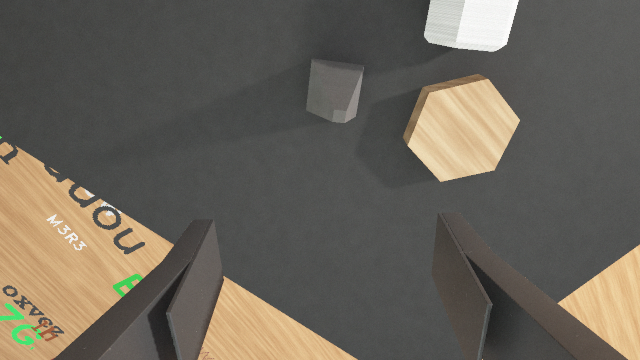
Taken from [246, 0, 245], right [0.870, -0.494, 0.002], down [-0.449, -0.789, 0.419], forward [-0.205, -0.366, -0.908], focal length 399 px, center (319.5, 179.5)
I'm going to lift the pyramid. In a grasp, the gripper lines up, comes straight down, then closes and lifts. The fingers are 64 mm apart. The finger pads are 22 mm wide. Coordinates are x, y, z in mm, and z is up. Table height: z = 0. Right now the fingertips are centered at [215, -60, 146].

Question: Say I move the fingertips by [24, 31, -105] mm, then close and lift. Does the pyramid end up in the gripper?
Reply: No

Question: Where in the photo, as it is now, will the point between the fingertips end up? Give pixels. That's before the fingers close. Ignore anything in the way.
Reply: [333, 60]
